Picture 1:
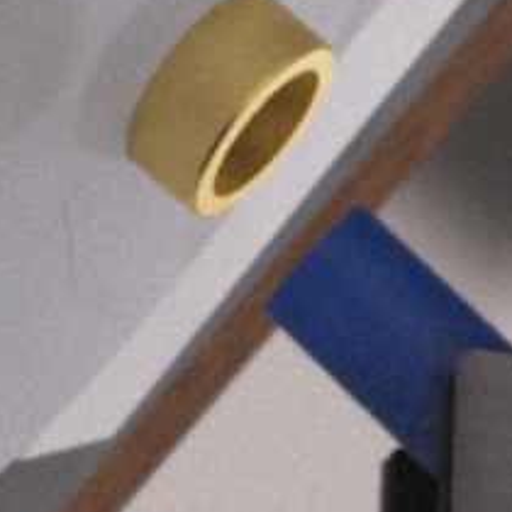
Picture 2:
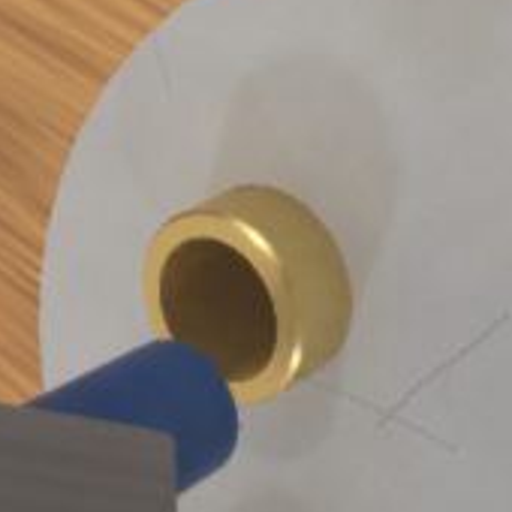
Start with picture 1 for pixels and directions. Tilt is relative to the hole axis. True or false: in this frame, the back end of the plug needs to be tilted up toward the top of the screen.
True
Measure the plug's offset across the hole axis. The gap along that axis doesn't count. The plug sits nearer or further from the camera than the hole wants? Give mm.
Nearer, 2.6 mm.
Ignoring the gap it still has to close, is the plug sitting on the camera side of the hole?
Yes
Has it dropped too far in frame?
Yes
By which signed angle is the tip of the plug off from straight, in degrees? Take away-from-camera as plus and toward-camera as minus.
-4°
